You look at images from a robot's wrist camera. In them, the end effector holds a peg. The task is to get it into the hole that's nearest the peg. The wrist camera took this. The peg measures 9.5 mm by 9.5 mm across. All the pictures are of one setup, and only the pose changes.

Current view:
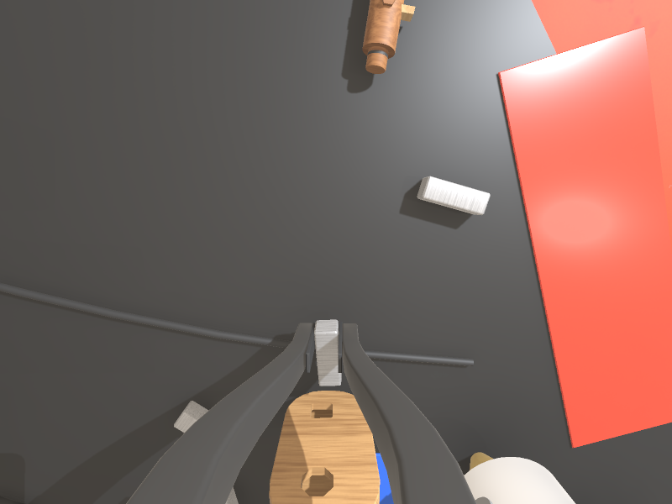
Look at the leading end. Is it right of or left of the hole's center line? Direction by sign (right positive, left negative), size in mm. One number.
4.1
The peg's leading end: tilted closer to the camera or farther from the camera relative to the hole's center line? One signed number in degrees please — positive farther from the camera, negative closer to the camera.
10
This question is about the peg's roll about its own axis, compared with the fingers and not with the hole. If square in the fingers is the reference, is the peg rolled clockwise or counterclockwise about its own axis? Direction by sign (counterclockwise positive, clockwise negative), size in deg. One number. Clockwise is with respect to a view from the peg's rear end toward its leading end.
0
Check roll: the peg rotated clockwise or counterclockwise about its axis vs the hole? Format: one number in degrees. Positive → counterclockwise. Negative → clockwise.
-2
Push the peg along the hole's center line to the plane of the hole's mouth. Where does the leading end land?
(330, 410)
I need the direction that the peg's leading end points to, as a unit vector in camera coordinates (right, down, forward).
[0.06, 0.94, 0.34]

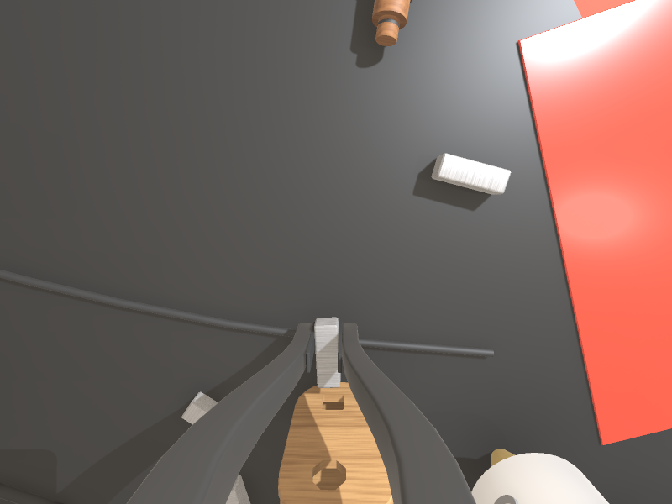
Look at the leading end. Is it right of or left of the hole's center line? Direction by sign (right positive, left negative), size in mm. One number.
-1.3
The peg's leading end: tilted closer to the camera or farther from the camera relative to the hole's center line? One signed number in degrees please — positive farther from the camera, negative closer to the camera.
0
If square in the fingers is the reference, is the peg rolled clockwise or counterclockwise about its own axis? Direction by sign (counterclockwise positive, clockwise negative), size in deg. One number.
0
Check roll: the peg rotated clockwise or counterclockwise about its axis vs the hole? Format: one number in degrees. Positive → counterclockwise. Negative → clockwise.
0
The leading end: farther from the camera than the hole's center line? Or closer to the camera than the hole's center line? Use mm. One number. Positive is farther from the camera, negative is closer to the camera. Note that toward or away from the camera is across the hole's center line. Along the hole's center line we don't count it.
1.0
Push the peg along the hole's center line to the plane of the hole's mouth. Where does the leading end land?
(329, 400)
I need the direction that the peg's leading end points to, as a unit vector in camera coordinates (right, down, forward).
[0.04, 0.99, 0.16]

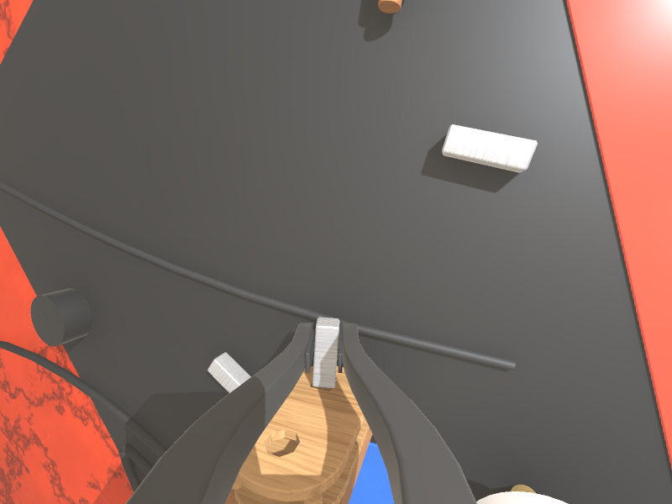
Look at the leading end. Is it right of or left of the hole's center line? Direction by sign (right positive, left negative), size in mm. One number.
-0.1
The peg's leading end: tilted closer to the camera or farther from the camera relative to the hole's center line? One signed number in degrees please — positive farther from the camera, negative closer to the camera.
2
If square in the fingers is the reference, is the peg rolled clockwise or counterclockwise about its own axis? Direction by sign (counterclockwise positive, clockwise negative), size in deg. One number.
0
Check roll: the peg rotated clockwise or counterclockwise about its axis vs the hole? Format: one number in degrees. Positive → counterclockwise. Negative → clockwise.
19
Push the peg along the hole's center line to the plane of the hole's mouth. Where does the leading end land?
(324, 382)
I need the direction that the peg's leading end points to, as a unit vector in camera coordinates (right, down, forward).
[-0.07, 0.98, 0.19]

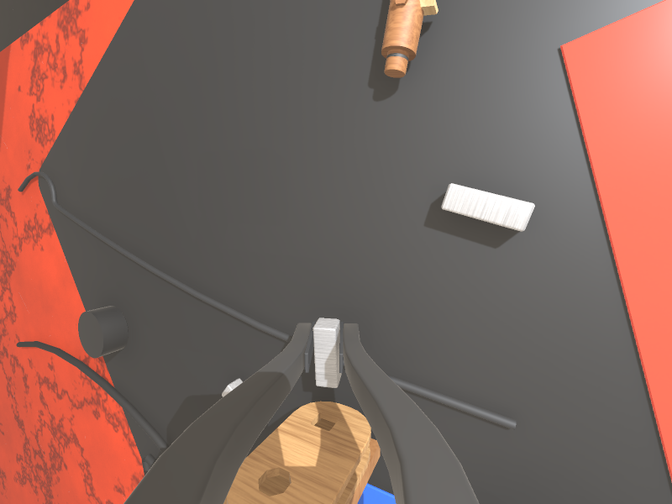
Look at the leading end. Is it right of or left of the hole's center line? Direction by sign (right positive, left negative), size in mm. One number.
1.4
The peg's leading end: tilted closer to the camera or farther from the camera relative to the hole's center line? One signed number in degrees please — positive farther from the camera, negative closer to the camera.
7
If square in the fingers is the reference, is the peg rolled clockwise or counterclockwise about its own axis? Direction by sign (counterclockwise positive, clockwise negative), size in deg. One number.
-10
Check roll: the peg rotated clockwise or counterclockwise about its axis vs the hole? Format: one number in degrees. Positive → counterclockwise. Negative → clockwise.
16
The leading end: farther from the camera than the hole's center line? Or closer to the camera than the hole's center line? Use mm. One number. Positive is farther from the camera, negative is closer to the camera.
-0.8
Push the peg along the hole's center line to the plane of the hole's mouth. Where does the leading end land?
(328, 422)
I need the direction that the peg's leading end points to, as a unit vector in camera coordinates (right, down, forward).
[0.03, 0.97, 0.24]

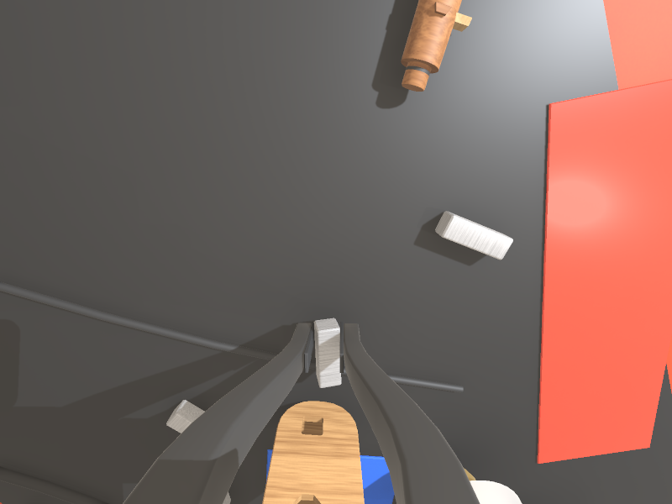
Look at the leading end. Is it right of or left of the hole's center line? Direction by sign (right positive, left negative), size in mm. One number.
5.0
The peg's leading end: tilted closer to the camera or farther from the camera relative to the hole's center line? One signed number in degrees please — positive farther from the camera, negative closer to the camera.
-2
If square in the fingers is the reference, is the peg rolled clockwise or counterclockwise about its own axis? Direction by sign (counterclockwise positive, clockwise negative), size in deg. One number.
14
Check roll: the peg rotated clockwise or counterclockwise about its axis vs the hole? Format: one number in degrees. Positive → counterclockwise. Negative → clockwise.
12
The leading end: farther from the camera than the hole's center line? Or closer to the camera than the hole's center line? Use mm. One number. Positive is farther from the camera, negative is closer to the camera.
0.3
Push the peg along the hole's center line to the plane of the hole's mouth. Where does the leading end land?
(323, 426)
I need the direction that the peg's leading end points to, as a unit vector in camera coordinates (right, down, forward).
[0.02, 0.96, 0.28]

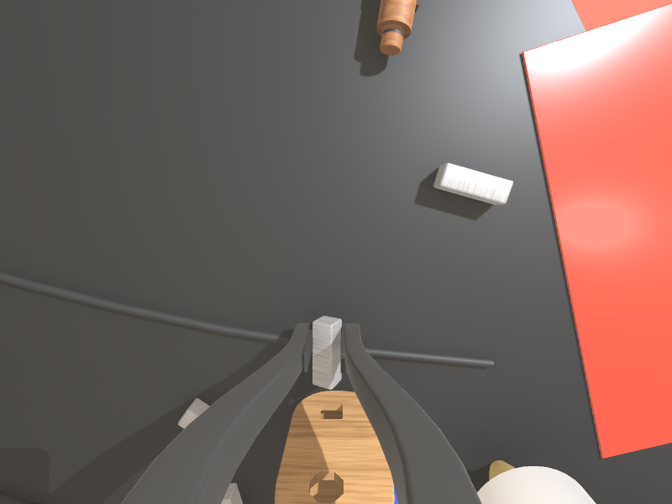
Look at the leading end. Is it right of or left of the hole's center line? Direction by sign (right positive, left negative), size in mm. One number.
-1.7
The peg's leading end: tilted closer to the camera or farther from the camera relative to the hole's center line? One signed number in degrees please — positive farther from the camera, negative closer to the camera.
-2
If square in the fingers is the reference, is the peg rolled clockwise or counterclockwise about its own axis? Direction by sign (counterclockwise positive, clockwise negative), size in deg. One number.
-26
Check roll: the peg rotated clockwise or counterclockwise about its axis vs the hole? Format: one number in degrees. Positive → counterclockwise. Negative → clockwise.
-26
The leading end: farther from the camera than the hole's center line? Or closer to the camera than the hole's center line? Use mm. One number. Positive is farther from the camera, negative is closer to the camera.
1.7
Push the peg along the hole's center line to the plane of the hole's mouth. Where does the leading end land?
(327, 408)
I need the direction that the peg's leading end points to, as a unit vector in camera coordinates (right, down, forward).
[-0.01, 0.99, 0.11]

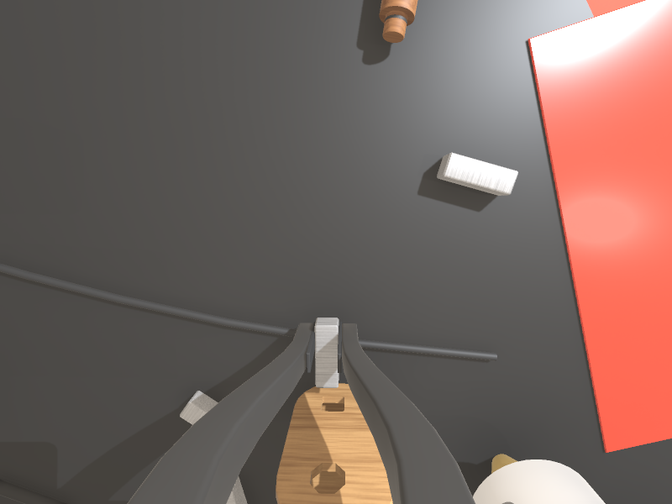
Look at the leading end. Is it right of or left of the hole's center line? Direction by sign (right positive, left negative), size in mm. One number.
-2.2
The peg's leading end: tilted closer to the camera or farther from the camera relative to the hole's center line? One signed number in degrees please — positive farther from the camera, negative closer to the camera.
0
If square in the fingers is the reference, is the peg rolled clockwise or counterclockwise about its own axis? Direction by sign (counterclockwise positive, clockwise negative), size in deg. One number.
0
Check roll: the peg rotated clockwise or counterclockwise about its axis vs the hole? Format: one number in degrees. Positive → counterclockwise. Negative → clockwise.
0
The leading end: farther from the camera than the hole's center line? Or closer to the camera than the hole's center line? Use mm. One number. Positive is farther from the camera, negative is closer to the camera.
2.9
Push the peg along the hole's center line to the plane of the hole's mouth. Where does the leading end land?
(327, 399)
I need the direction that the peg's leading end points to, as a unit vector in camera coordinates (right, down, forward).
[0.00, 0.99, 0.16]

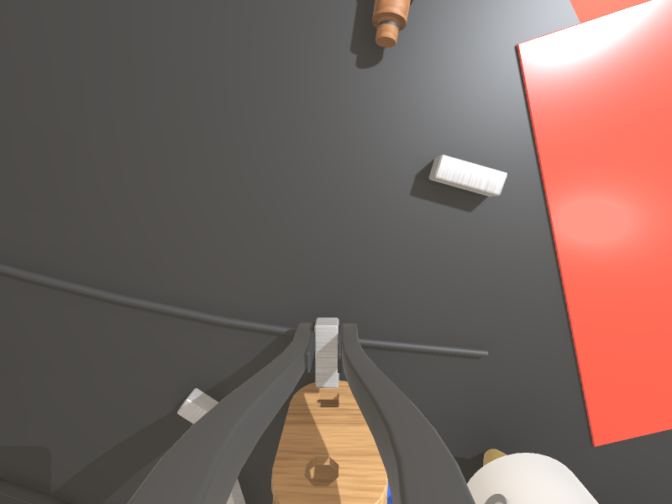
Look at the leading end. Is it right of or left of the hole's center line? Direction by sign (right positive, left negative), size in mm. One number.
0.0
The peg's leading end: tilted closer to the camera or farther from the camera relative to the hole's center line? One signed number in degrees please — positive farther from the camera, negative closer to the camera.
0
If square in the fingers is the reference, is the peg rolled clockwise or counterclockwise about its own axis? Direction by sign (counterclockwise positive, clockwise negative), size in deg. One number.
0
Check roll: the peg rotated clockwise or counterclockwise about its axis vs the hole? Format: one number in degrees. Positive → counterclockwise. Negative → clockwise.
0
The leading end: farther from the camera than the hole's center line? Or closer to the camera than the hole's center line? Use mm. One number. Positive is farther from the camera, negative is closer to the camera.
0.0
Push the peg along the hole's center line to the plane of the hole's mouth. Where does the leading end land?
(327, 399)
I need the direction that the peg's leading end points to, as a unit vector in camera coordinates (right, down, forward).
[0.00, 0.99, 0.16]
